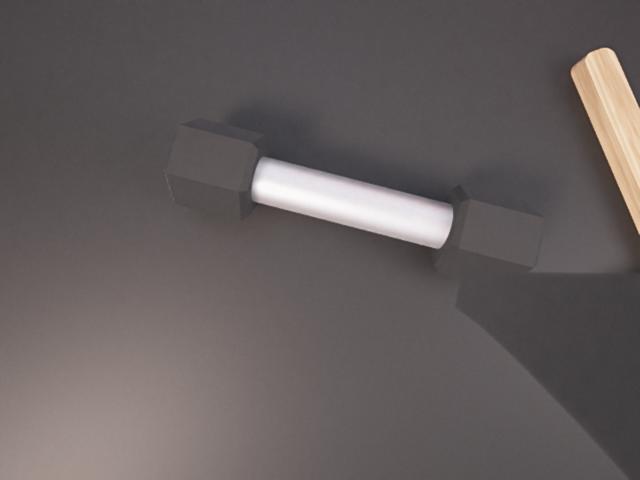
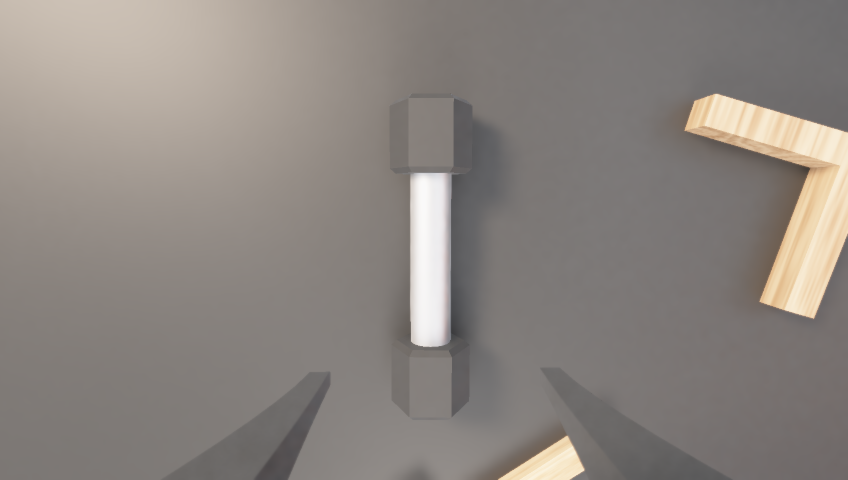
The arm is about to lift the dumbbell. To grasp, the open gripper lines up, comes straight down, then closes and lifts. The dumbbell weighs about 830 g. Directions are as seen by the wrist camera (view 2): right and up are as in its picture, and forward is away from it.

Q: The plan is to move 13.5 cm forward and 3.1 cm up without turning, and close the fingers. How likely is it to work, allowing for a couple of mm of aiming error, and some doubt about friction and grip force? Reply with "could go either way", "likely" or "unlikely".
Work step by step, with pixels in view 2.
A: Open fingertips: (377, 257) and (481, 255)
Their height above the table: 1.6 cm
Way in: clear.
The fingers overlap it by 1.7 cm from their tips.
Width at the pads: 2.3 cm
Once gripped, the pads press on it head-on.
Weight: about 830 g
Center of mass: (430, 258), 0.1 cm horizontally from the middle of where it's gripped
The pads can hold that.
Answer: likely

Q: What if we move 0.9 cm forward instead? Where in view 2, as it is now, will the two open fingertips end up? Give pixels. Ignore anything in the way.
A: (336, 368) and (531, 364)

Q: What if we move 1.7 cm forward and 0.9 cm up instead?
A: (341, 334) and (525, 330)

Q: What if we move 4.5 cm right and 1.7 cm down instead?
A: (477, 432) and (687, 428)

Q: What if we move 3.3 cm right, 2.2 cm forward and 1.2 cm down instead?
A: (435, 391) and (615, 388)

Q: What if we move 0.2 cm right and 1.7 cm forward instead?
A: (346, 361) and (531, 358)

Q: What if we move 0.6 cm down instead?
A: (330, 398) and (538, 394)

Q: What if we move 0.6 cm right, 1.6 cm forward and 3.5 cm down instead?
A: (357, 466) and (543, 463)
